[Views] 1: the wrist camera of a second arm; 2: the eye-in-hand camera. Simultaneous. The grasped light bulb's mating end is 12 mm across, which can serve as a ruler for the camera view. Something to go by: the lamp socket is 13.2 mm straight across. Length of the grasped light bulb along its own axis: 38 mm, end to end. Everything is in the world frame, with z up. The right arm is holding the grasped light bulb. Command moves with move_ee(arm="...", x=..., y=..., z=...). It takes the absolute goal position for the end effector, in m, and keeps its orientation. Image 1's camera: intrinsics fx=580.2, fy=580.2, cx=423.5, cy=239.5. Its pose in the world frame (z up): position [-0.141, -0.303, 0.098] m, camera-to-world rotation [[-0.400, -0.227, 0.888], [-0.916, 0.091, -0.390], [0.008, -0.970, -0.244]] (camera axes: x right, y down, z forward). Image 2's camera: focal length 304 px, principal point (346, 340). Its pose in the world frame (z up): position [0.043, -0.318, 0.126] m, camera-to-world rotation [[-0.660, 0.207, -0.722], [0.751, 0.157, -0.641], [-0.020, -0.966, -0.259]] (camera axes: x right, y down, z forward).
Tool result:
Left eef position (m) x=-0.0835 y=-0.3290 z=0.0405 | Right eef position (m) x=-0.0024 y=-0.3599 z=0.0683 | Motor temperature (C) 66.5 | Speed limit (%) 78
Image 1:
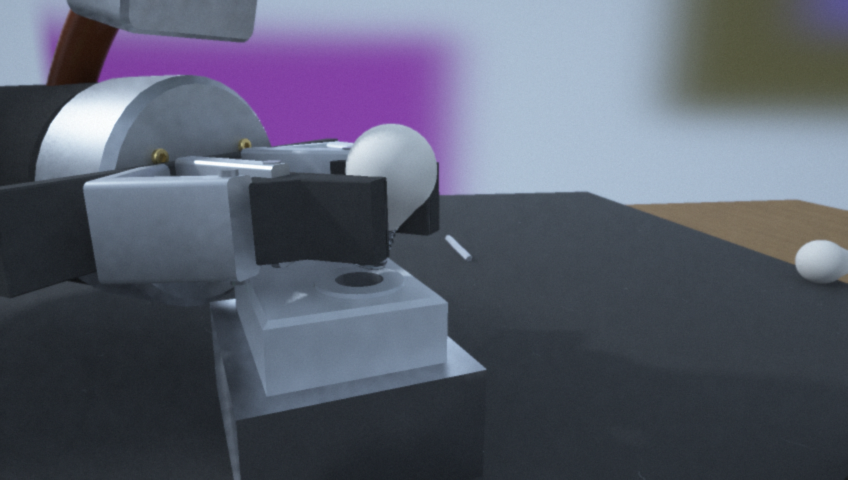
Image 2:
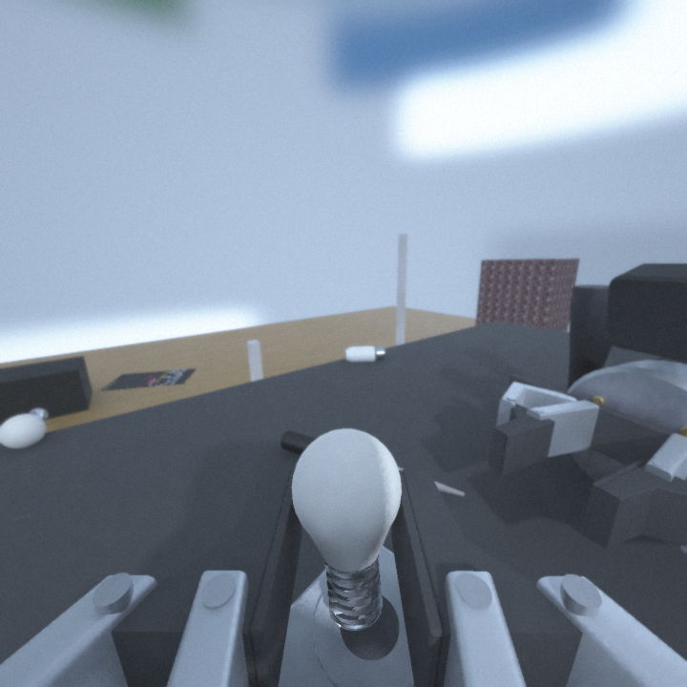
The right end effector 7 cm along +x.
move_ee(arm="right", x=0.0676, y=-0.3599, z=0.0683)
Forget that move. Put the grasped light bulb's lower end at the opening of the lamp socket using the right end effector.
move_ee(arm="right", x=-0.0043, y=-0.3576, z=0.0639)
